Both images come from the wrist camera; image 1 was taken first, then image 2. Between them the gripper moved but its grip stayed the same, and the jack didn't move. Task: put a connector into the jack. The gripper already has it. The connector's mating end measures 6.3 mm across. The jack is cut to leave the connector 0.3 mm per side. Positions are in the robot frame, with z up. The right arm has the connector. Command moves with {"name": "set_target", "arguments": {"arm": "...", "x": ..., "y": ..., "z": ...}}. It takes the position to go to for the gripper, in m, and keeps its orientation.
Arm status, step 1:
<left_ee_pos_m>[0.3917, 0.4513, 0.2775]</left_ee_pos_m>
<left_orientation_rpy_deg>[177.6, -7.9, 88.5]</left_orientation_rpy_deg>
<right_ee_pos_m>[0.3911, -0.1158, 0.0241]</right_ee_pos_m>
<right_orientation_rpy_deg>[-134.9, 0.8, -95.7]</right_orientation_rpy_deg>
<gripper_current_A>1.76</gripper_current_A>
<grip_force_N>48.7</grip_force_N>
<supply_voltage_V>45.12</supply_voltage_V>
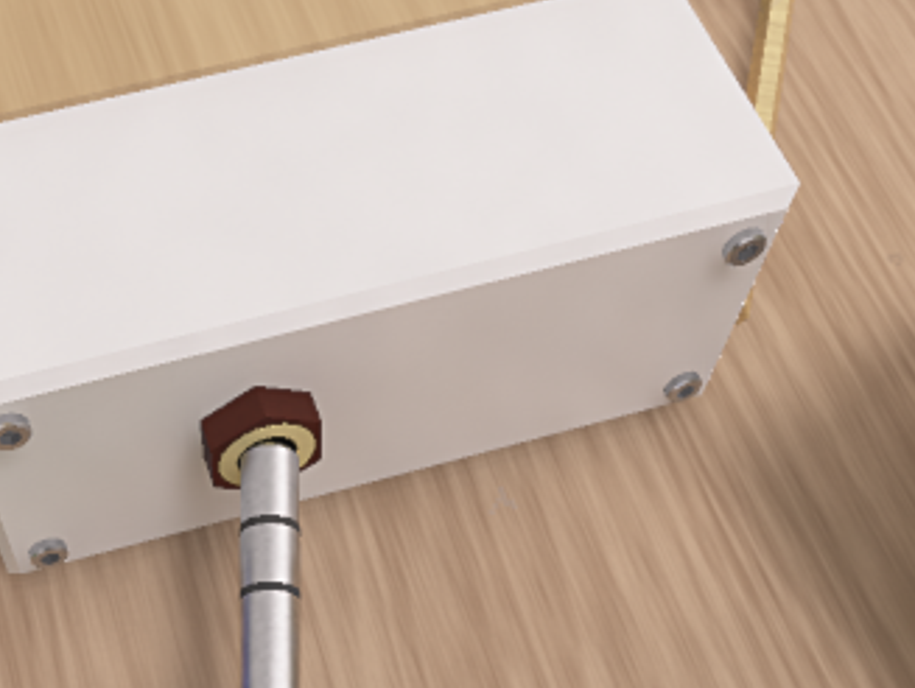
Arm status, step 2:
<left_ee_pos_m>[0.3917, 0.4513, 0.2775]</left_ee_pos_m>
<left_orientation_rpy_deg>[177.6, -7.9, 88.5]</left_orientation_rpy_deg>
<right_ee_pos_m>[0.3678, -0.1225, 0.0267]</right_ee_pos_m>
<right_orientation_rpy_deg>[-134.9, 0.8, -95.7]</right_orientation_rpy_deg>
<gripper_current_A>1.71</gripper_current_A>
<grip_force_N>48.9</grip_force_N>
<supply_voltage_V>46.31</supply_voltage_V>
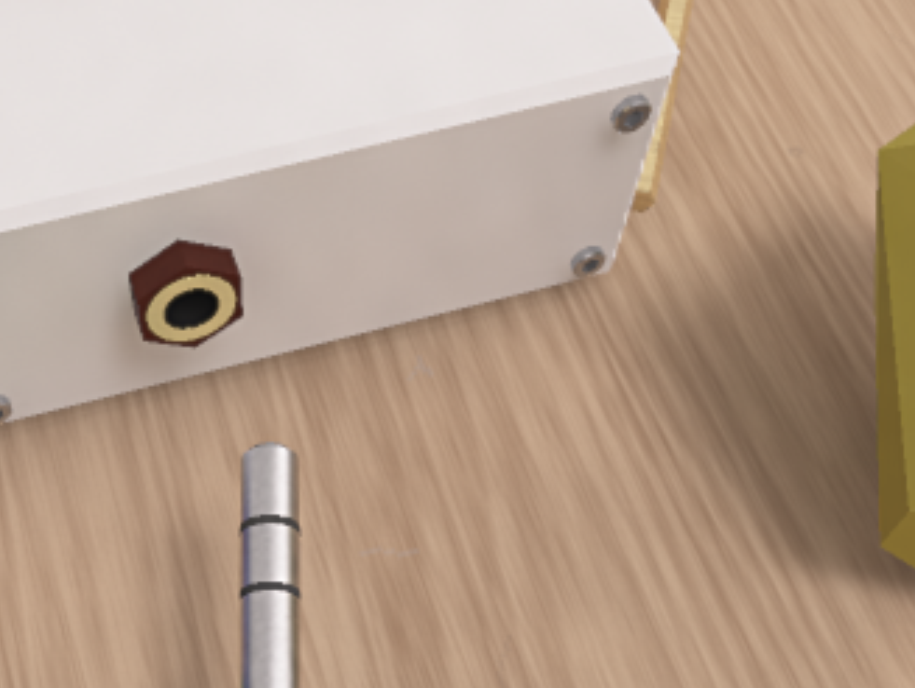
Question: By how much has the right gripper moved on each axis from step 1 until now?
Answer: [-0.0233, -0.0067, 0.0026]
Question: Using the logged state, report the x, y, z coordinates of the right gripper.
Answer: [0.3678, -0.1225, 0.0267]
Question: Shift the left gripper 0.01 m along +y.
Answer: {"name": "set_target", "arguments": {"arm": "left", "x": 0.3917, "y": 0.4613, "z": 0.2775}}
